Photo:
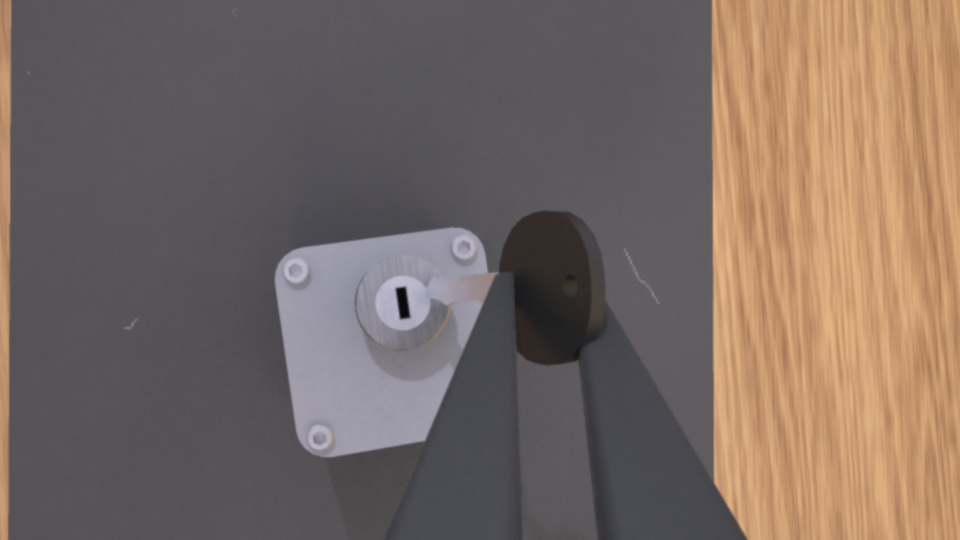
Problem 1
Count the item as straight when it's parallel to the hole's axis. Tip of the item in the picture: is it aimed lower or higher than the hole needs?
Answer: lower
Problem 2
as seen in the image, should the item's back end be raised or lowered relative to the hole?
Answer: it should be lowered.
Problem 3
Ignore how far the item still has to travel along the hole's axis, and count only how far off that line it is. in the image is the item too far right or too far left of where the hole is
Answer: too far right
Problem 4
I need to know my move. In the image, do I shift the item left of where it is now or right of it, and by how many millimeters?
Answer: Left of it, 6.2 mm
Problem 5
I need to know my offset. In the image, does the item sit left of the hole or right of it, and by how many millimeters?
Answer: Right of it, 6.2 mm
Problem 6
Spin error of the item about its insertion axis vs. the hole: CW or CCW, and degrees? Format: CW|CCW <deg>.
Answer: CW 7
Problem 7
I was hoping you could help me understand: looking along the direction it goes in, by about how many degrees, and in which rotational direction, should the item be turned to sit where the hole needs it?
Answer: 7° counterclockwise
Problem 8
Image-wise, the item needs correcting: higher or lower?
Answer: Lower
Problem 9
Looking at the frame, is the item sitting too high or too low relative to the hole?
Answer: Too high
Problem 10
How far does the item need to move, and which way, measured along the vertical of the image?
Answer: 2.4 mm toward the bottom
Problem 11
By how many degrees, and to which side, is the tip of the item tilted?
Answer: 23° to the left
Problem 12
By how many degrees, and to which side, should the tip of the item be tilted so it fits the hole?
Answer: 23° to the right
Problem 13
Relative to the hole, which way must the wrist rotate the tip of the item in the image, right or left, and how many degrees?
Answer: Right, 23 degrees
